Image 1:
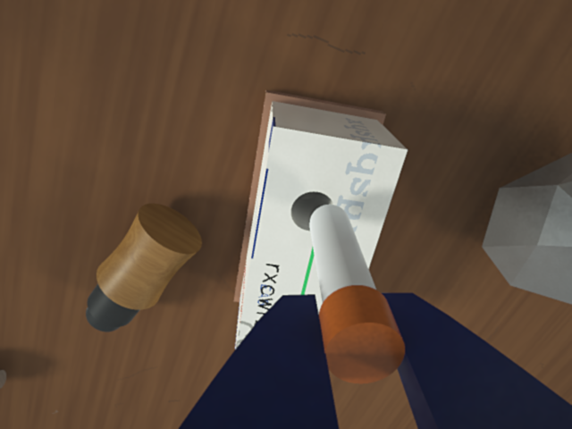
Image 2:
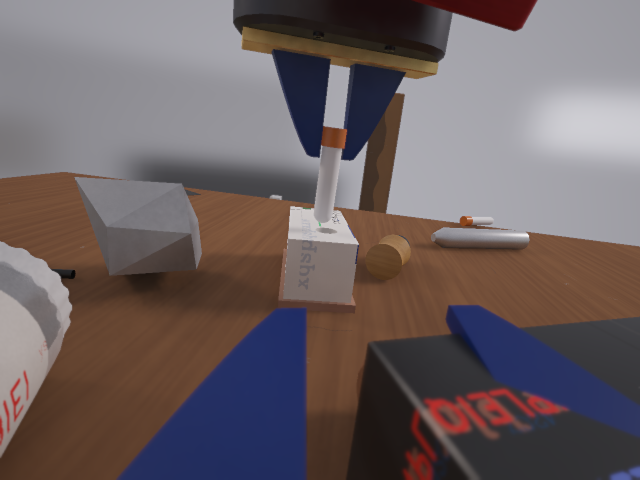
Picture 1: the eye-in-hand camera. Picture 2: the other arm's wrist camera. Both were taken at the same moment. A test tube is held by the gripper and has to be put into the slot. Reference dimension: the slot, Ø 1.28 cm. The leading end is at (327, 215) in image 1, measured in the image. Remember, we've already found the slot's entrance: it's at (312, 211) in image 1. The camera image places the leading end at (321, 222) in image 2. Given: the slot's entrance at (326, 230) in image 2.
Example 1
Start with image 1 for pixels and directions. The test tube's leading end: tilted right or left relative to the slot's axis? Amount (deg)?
right, 1°

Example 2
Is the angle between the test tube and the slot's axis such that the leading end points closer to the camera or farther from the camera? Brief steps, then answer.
If it were straight, the test tube would be seen about 28° from end-on
It's seen about 26° from end-on
Its back end leans 28 - 26 = 2° closer to the camera, so its leading end points farther from the camera
Answer: farther
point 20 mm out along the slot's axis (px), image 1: (320, 248)
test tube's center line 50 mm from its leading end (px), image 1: (362, 345)
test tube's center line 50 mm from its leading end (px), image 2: (334, 131)
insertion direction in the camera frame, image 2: [-0.11, 0.96, 0.27]
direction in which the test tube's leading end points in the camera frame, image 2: [-0.14, 0.95, 0.29]
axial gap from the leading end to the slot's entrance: 5.0 mm
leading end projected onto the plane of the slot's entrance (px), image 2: (320, 230)
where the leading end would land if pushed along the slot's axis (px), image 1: (325, 208)

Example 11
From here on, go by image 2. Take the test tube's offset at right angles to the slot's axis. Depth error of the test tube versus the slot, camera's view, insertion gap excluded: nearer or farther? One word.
nearer

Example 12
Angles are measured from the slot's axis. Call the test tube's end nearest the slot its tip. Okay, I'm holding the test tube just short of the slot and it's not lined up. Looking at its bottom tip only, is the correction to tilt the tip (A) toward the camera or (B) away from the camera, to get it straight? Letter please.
A
